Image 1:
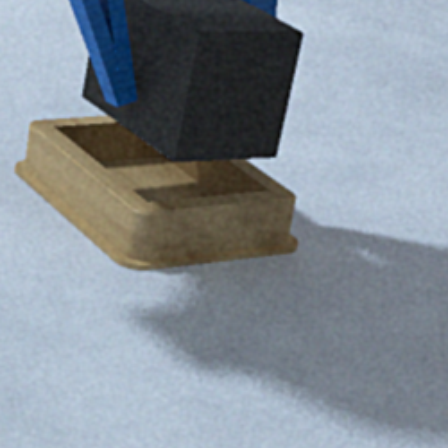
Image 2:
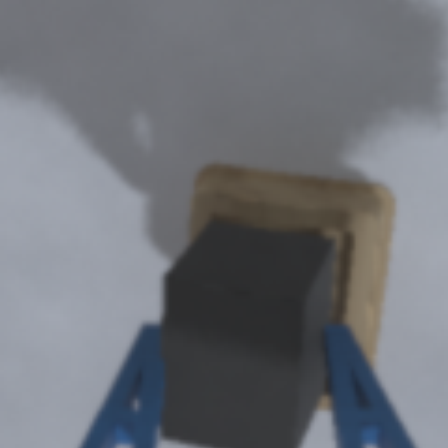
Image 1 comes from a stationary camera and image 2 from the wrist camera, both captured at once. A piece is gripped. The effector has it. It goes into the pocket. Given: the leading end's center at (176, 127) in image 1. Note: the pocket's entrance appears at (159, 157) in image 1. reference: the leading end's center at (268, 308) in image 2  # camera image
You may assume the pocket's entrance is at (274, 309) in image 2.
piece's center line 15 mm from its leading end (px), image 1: (190, 55)
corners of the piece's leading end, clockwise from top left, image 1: (81, 97), (179, 95), (276, 158), (173, 163)
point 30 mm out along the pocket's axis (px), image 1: (180, 15)
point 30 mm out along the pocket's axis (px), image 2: (237, 387)
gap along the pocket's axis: 8.5 mm
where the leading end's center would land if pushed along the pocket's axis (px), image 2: (277, 288)
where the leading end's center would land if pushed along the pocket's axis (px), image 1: (170, 166)
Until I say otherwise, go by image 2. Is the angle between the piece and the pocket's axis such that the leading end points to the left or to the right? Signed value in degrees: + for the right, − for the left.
2.6
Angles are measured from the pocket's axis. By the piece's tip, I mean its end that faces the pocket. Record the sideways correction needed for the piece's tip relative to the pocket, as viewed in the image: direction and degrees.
Left, 2.6°
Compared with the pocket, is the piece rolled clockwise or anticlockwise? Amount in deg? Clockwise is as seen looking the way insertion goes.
1.8 deg anticlockwise
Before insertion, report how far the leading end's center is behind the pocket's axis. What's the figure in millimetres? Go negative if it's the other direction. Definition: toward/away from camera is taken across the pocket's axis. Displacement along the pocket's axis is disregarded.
-4.8
